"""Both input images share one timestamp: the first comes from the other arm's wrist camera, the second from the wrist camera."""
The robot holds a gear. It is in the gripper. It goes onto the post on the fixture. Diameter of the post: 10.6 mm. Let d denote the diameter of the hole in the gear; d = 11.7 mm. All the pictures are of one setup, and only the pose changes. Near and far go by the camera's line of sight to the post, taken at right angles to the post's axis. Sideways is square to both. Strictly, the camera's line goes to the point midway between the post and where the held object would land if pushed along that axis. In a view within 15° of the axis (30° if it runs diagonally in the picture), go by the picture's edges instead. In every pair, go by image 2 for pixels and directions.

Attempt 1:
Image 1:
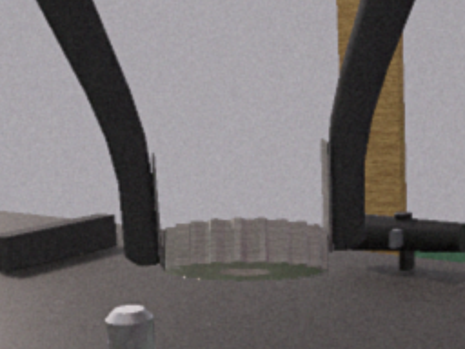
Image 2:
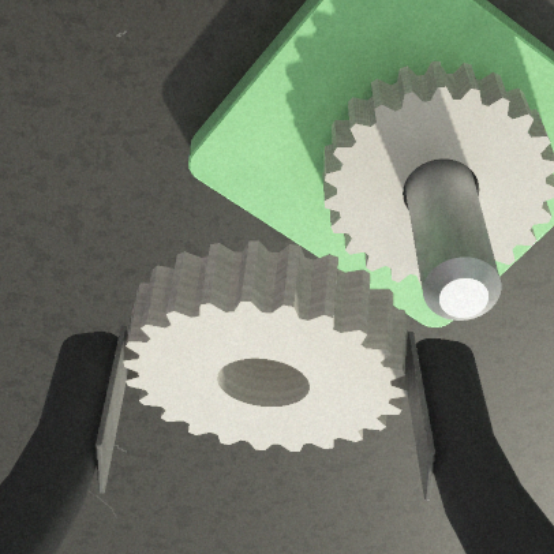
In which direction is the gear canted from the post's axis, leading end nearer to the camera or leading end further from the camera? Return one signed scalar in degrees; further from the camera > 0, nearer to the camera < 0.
-18

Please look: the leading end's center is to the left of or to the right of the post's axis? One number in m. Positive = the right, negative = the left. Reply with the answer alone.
-0.026

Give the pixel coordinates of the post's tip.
(463, 298)

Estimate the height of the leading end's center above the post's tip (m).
0.006 m

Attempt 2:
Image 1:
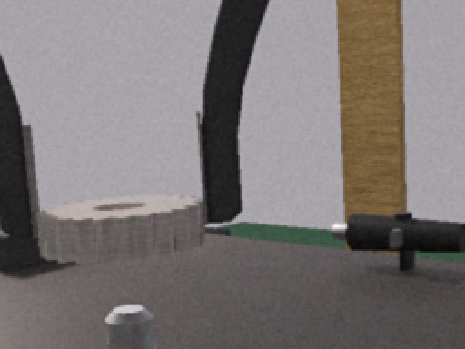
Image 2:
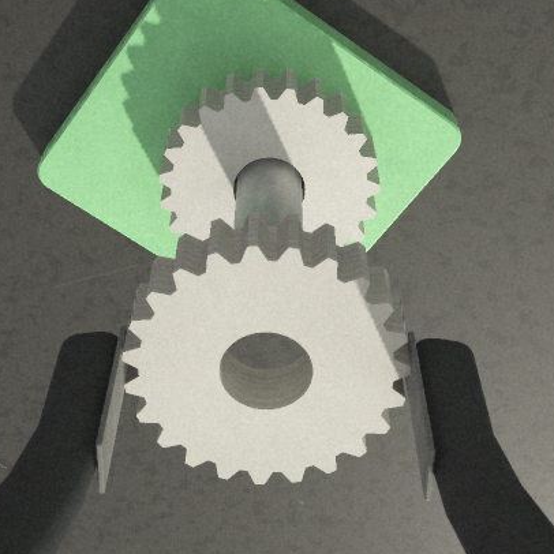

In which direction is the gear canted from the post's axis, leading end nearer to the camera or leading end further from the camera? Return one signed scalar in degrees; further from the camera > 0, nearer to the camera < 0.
0

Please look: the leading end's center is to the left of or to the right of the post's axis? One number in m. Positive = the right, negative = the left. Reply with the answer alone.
0.000

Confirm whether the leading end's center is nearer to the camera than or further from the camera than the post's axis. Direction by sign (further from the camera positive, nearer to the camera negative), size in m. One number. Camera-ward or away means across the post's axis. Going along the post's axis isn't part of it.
0.000

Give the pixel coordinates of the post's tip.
(267, 277)

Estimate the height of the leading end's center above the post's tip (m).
0.014 m

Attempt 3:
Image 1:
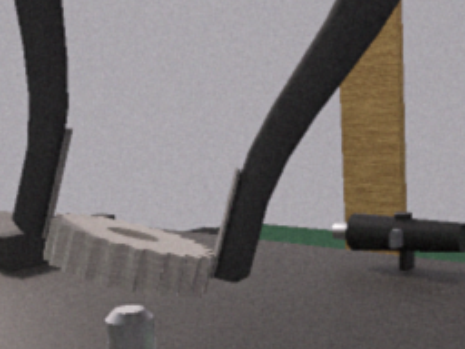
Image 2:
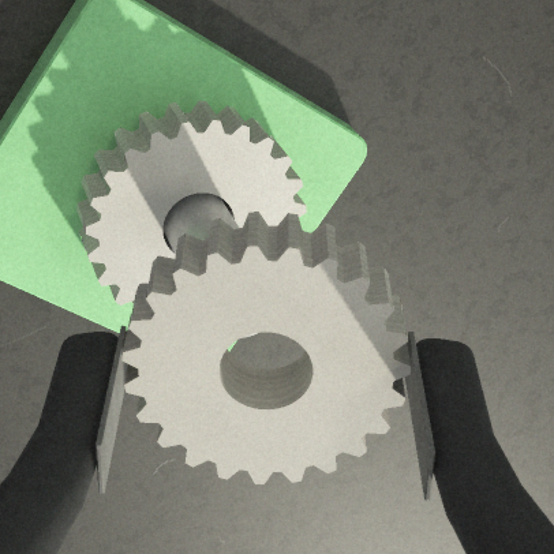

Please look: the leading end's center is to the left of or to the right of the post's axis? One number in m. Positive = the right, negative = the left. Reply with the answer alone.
0.001

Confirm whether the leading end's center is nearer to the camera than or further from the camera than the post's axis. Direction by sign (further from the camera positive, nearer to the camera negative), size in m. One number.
-0.002

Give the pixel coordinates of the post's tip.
(248, 312)

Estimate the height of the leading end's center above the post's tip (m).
0.009 m

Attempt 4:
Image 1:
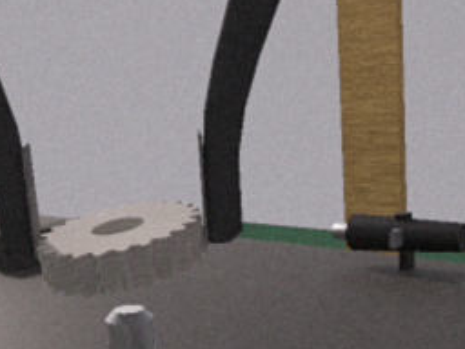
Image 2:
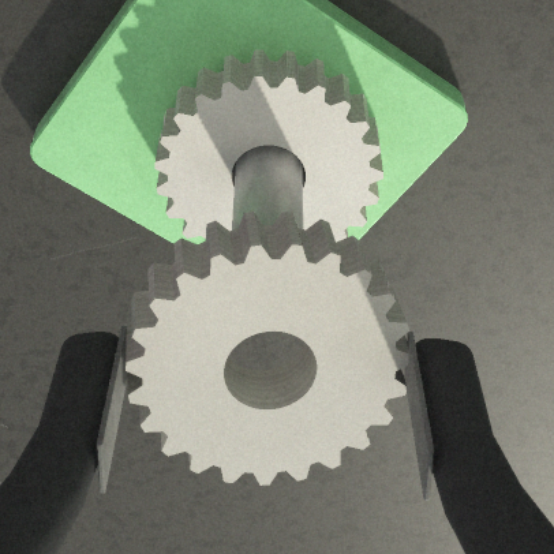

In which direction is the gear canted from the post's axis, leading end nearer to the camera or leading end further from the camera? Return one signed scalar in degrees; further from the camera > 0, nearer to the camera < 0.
8

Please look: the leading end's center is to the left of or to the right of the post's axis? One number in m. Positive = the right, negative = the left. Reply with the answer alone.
0.000

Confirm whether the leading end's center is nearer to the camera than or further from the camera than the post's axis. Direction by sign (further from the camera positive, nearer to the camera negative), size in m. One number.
0.000

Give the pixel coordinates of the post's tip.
(266, 284)

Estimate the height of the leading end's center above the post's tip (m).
0.010 m
